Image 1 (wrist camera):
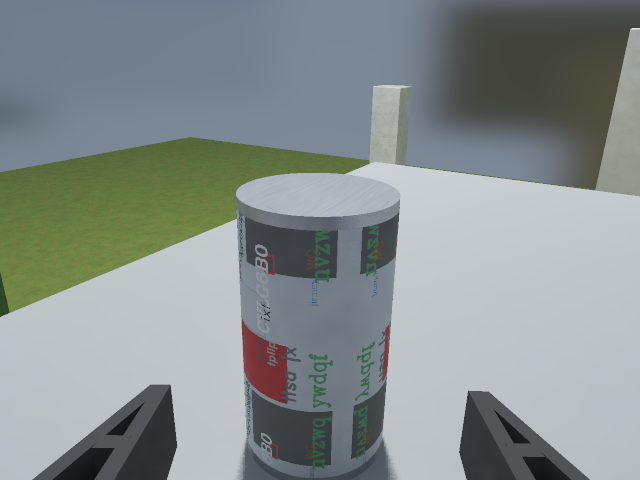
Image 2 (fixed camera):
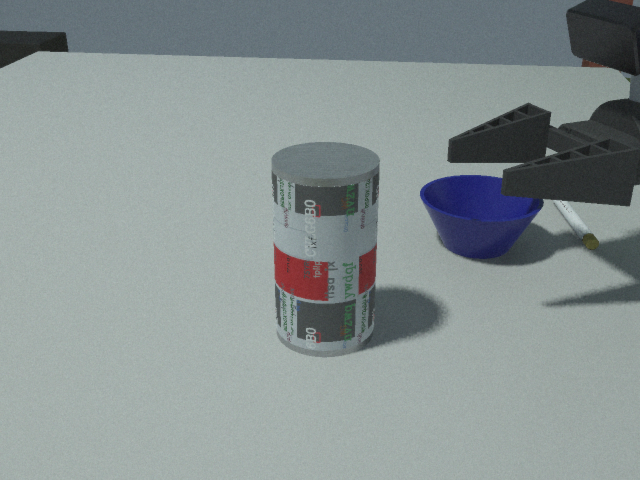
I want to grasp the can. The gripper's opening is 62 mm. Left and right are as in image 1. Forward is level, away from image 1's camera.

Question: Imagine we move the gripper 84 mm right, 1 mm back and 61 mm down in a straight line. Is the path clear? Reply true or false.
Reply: false
